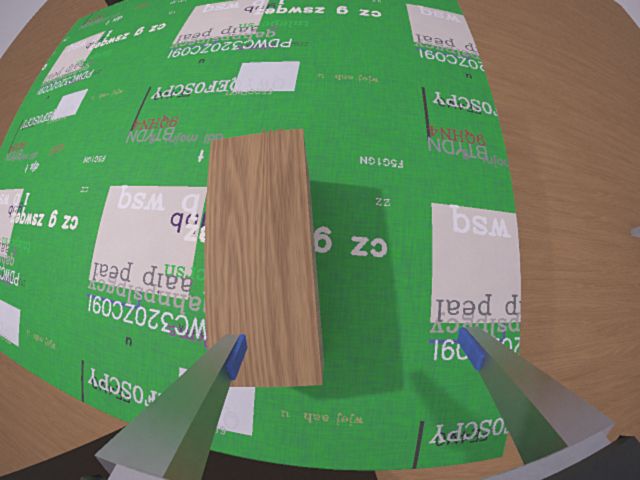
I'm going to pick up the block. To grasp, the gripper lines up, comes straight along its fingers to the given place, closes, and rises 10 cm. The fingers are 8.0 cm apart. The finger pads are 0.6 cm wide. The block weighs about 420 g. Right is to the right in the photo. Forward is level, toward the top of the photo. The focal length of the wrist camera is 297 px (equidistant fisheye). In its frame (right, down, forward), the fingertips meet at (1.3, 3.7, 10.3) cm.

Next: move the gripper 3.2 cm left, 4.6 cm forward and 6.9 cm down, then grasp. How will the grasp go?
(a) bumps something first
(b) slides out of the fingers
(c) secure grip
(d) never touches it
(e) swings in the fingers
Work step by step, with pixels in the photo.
Open fingertips: (229, 255) and (356, 254)
Their height above the table: 5.2 cm
Way in: a finger hits the block at (212, 276).
Answer: a

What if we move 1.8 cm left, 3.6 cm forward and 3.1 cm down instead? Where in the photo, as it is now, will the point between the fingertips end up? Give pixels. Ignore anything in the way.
(310, 260)

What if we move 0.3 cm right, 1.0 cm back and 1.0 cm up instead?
(367, 373)

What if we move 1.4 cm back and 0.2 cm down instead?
(355, 377)

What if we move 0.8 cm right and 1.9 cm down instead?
(370, 337)
